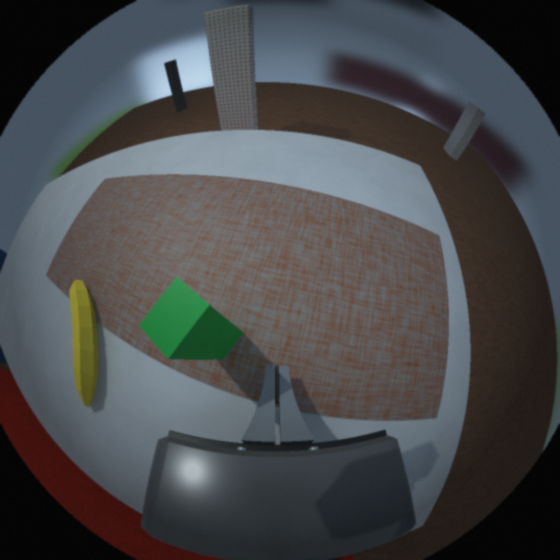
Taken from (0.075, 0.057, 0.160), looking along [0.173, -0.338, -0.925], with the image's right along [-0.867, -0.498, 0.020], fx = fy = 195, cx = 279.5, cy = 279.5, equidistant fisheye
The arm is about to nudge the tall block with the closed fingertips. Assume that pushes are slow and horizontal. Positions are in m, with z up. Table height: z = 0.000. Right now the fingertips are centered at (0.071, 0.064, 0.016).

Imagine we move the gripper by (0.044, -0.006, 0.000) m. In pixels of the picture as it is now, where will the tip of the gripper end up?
(230, 328)

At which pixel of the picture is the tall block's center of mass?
(205, 331)

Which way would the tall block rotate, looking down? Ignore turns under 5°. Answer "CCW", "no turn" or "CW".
CCW
